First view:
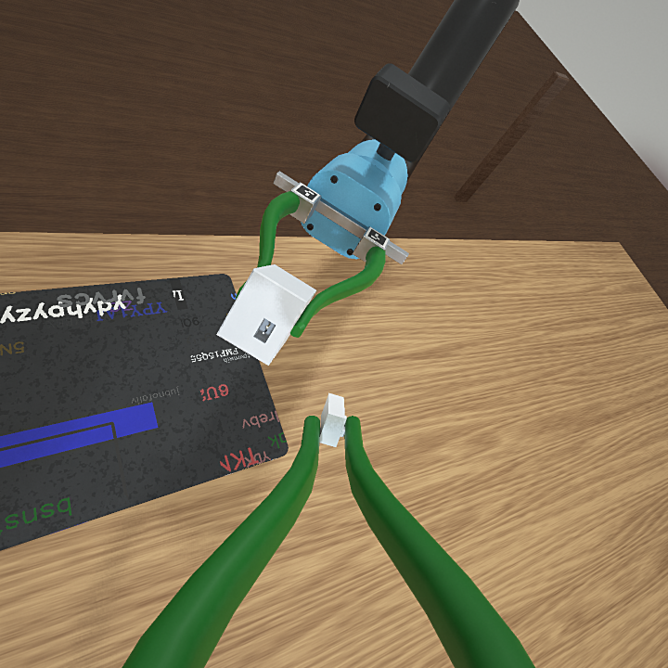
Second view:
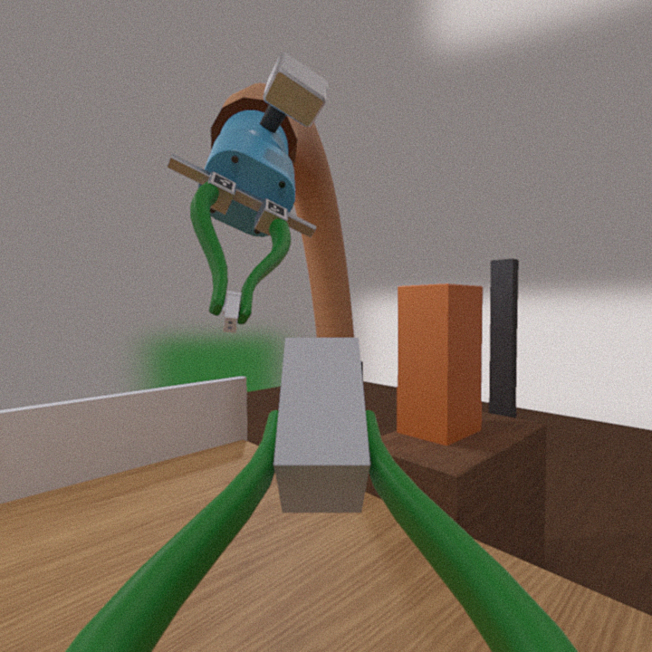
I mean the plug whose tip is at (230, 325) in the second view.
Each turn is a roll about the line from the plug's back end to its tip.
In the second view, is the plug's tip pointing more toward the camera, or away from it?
Toward
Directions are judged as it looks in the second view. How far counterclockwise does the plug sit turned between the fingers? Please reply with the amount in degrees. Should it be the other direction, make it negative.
18
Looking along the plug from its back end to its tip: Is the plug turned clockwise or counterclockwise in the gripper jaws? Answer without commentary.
Clockwise
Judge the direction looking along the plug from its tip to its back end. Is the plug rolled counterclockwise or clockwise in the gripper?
Counterclockwise
